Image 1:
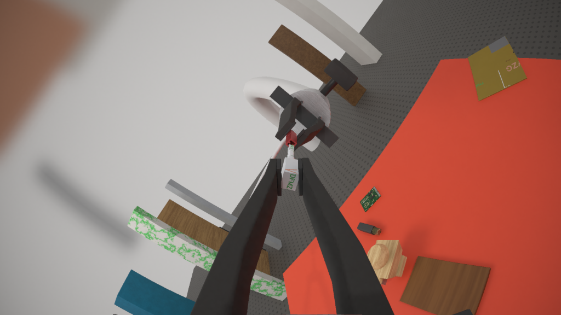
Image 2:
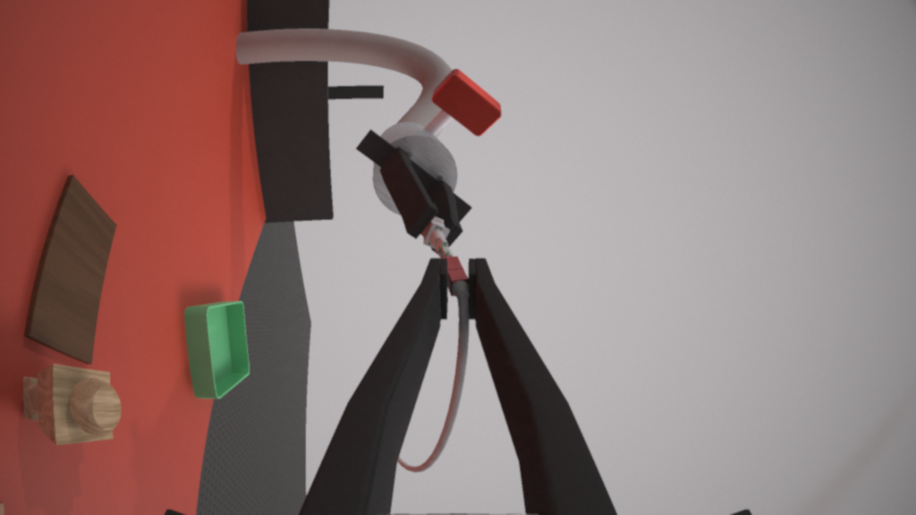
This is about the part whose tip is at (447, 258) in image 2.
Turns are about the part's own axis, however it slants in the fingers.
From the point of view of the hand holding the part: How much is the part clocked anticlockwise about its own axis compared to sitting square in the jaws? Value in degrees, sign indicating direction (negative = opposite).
-14
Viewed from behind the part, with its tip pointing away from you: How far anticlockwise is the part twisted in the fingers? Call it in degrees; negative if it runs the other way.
-14
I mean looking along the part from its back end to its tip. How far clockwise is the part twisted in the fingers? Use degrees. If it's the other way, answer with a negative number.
14
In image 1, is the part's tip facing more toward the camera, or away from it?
Away
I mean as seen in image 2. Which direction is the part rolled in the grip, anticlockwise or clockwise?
Anticlockwise
